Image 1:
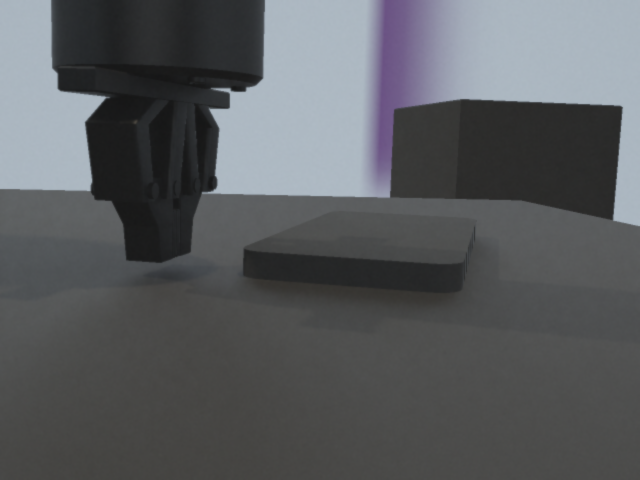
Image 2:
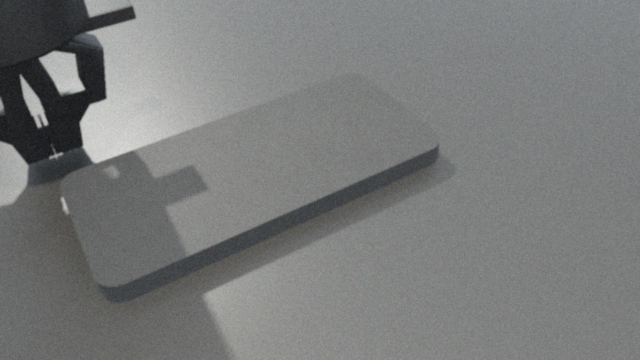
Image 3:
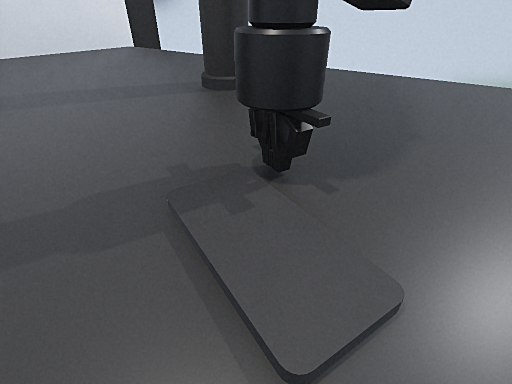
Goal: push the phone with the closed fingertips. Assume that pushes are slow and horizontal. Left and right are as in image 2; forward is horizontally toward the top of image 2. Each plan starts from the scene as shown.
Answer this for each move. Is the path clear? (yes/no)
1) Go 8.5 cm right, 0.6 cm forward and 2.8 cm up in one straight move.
yes
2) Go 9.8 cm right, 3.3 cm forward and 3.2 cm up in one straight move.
yes
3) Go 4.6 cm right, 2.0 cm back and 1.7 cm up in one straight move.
yes
